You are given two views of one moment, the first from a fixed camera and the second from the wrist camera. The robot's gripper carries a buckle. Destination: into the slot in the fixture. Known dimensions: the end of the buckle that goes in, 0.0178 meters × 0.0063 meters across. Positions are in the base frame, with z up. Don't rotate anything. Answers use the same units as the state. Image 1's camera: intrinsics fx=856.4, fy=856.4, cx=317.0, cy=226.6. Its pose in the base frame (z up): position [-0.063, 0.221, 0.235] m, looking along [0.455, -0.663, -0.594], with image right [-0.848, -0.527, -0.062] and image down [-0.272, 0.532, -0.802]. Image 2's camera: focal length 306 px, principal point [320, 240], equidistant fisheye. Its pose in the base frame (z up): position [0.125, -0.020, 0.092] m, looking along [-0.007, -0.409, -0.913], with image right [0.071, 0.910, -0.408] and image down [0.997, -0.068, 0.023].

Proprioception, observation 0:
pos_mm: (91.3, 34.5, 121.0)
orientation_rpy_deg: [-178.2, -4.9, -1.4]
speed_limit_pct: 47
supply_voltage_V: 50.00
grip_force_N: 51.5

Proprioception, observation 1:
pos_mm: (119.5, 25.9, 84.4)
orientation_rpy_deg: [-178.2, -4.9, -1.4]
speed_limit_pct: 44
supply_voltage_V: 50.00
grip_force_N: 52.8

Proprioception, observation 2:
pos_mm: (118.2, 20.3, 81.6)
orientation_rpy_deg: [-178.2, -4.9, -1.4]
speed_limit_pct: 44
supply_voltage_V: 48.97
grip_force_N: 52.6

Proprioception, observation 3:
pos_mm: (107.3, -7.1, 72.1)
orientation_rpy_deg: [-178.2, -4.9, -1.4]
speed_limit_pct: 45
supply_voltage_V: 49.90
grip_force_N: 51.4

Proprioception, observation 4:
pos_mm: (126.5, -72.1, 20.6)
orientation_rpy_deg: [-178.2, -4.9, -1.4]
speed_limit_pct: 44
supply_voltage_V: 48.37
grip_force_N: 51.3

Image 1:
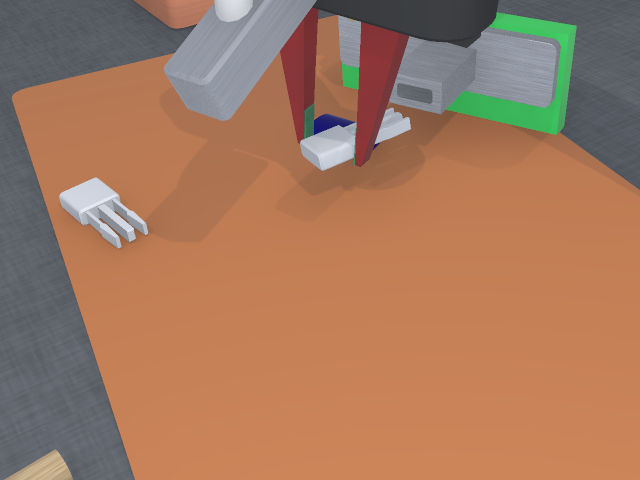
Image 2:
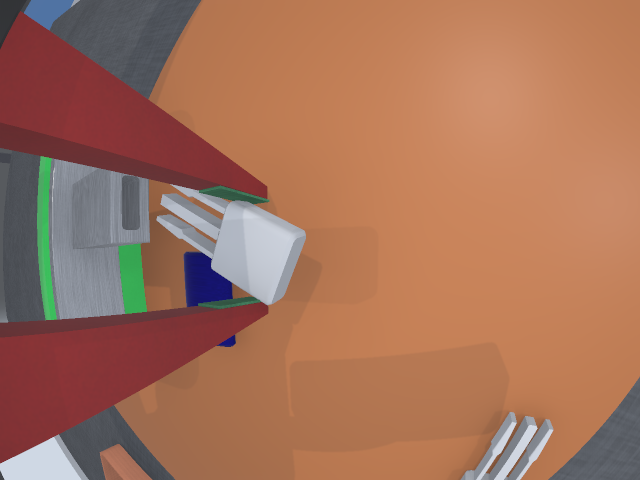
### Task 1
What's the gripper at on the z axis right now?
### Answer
20.6 mm
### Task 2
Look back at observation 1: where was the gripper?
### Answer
(119.5, 25.9, 84.4)
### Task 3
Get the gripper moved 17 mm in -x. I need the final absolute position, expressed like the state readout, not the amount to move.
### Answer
(109.5, -72.1, 20.6)
